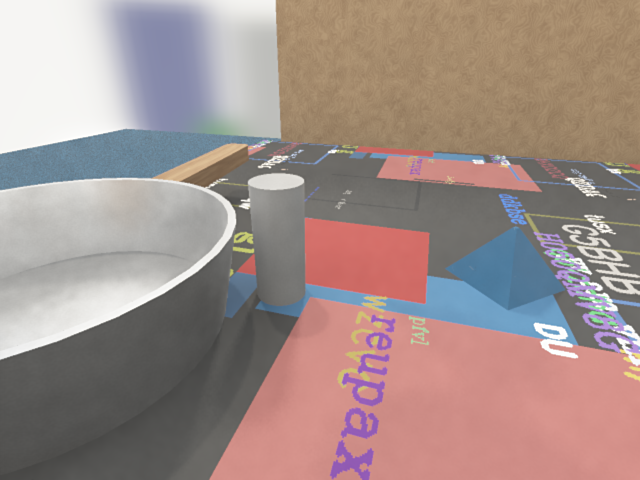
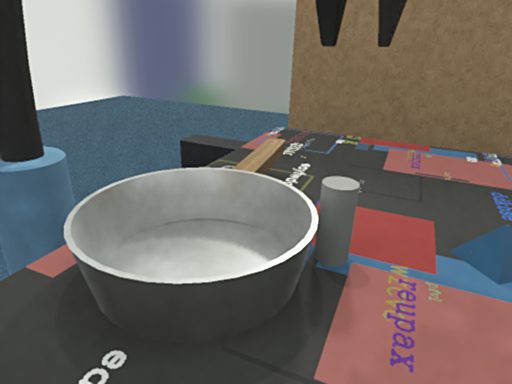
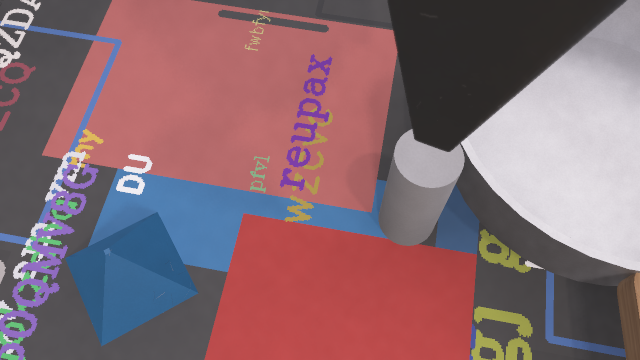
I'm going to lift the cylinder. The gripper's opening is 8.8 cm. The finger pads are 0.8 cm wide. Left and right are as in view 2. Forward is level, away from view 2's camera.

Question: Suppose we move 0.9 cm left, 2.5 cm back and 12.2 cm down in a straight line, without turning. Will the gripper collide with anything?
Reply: Yes.
